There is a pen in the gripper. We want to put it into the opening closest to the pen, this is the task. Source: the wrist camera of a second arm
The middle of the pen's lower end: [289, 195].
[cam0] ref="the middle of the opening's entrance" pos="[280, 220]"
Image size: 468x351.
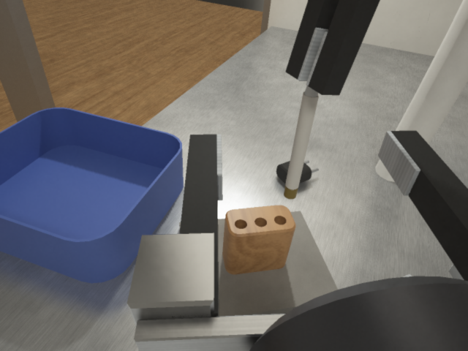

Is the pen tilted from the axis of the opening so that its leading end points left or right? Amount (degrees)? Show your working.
Leading end at [289, 195]
50 mm back along its center line: [300, 144]
If it were straight, that would be at [301, 145]
The difference has a component of 1.7 px left
At about 1.39 px/mm, that's 1.7 / 1.39 = 1.2 mm
Its tail end leans asin(1.2 / 50) = 1° that way, so its leading end points right
Answer: right, 1°
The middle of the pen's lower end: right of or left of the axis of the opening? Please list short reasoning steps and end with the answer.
Leading end at [289, 195], opening at [280, 220]
Gap along the axis ≈ 28.1 mm
Pushed straight in, it lands at [284, 219]
Its miss has a component of 3.5 px right
Scale that way ≈ 1.16 px/mm
Offset = 3.5 / 1.16 = 3.0 mm
Answer: right
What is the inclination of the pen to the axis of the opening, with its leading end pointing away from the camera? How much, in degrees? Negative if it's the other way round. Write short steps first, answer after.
If it were straight, the pen would be seen about 49° from end-on
It's seen about 50° from end-on
Its tail end leans 50 - 49 = 1° away from the camera, so its leading end points toward the camera
Answer: -1
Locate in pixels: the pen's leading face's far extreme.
[290, 192]
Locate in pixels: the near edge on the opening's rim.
[279, 224]
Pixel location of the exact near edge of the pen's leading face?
[289, 199]
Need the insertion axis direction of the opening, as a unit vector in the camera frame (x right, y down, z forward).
[-0.07, 0.77, 0.63]
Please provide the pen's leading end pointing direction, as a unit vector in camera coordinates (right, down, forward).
[-0.05, 0.79, 0.62]
